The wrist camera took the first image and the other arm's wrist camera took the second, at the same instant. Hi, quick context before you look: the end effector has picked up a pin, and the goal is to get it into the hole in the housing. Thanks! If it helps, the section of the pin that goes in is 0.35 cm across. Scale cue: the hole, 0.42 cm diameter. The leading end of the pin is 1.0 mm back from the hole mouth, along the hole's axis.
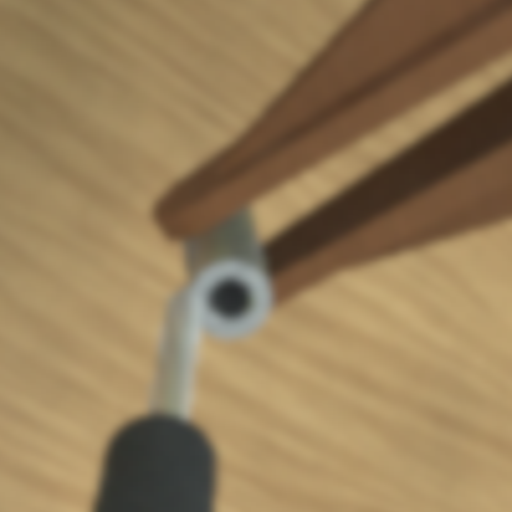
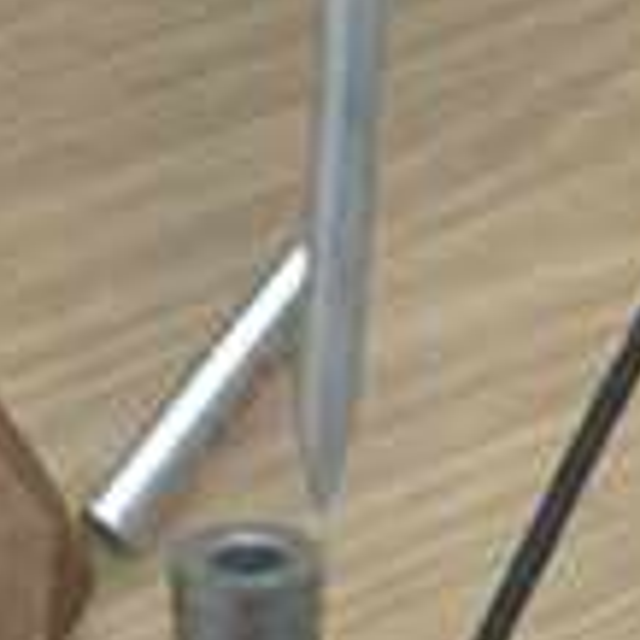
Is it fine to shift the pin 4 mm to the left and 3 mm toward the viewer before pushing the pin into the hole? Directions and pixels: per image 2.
Not yet. Swing the pin's back end 3° to the left and 5° toward the viewer, pivoting on its tip. Then make that move, and push it straight in.

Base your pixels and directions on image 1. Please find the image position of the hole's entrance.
x=230, y=301

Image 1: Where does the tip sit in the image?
x=187, y=288

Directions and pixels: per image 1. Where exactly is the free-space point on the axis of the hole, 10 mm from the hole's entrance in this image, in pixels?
x=236, y=340

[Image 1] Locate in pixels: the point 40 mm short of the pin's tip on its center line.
x=160, y=467

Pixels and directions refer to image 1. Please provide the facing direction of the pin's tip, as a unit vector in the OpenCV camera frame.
[0.09, -0.51, 0.86]

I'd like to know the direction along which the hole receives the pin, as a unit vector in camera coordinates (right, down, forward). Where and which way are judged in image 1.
[0.00, -0.51, 0.86]

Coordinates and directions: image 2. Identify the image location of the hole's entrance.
x=248, y=554

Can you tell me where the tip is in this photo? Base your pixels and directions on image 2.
x=319, y=514

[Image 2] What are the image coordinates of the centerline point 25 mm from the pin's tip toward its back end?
x=354, y=18

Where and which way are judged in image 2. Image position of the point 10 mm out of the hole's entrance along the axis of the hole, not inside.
x=248, y=369

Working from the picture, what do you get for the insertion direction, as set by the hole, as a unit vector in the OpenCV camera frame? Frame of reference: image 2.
[0.00, 0.88, 0.47]

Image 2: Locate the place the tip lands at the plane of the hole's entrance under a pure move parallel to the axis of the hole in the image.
x=319, y=532

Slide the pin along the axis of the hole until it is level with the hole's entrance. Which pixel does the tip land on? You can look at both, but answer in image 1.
x=186, y=284

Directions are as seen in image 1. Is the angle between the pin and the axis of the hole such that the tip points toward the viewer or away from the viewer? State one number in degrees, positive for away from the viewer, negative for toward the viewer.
+1
